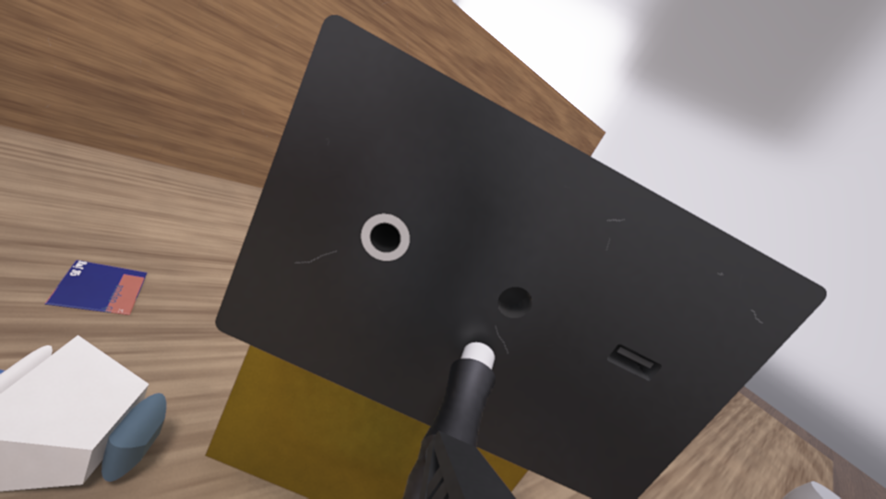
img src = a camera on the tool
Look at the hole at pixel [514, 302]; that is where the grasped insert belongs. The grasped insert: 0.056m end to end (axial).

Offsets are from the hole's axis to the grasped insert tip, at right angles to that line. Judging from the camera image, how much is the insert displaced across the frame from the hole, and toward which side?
10.3 mm toward the left
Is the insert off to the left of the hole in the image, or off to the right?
It's off to the left.
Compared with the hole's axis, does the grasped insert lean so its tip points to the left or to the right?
Right
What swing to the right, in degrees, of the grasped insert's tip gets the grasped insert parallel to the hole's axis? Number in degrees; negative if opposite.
-17
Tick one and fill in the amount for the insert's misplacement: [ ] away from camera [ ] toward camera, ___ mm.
Away from camera, 11.3 mm
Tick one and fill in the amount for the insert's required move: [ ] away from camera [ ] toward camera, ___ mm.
Toward camera, 11.3 mm
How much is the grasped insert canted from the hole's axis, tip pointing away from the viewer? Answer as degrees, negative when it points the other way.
-10
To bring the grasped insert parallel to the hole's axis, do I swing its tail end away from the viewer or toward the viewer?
Toward
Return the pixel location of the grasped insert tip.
[479, 353]
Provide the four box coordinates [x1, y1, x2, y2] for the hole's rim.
[497, 286, 532, 317]
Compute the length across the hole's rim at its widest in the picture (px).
35 px
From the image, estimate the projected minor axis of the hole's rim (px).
31 px
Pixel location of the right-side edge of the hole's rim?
[532, 299]
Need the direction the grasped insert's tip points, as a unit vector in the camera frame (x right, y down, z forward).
[0.30, -0.50, 0.81]
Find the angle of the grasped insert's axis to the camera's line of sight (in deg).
47°
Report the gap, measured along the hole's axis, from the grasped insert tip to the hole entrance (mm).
1.4 mm
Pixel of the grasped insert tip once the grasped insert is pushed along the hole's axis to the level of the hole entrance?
[479, 350]
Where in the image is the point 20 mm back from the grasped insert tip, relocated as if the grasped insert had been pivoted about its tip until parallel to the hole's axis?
[484, 413]
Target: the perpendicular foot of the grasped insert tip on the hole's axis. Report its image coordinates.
[515, 305]
